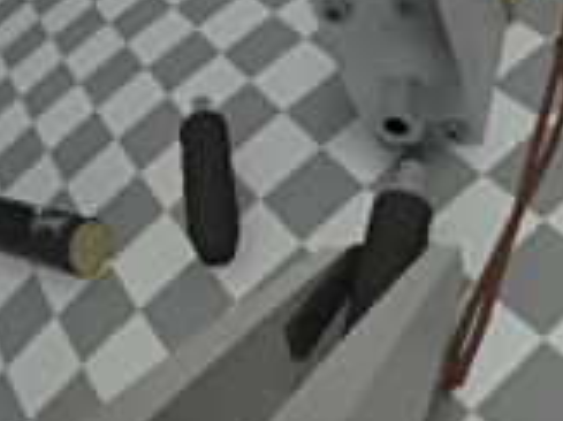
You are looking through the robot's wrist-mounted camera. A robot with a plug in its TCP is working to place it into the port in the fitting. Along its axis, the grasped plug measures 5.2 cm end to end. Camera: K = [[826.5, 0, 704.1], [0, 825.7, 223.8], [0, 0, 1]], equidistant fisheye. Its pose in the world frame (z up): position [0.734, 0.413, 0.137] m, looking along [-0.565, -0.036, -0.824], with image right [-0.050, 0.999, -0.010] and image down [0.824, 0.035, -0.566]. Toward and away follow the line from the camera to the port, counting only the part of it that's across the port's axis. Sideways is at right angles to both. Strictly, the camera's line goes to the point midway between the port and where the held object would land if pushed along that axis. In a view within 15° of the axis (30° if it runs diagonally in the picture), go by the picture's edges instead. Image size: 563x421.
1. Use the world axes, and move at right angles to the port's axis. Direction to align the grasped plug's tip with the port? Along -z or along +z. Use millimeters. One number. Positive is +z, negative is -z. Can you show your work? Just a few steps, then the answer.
Move right ≈ -5.4 mm, along [-0.06, 0.89, -0.44]
Move to the far side ≈ -7.7 mm, along [0.03, -0.44, -0.90]
z: -5.4 × -0.44 + -7.7 × -0.9 = 9.3 mm
So: 9.3

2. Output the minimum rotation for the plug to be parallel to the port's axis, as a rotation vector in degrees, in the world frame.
[0, 0, 0]

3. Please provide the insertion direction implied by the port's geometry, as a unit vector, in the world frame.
[-1.00, -0.07, 0.00]

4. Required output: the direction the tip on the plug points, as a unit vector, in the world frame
[-1.00, -0.07, 0.00]

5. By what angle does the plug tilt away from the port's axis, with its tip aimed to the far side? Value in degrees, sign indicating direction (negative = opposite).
0

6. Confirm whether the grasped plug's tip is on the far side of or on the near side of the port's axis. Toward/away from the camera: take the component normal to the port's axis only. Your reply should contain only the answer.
far side

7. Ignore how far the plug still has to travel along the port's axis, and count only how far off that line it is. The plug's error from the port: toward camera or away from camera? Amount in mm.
Away from camera, 7.7 mm.

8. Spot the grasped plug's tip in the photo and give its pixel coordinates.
[413, 165]

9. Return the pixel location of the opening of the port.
[396, 126]

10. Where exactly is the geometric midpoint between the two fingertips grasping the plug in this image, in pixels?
[394, 257]

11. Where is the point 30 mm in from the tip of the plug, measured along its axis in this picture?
[385, 290]

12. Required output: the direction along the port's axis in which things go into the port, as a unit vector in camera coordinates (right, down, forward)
[-0.02, -0.82, 0.57]

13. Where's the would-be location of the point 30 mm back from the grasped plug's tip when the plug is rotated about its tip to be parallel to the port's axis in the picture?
[385, 290]

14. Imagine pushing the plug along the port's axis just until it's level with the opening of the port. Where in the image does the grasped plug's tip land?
[415, 155]

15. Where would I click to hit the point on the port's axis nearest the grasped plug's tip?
[393, 136]

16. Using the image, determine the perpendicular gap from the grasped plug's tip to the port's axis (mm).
9.4 mm
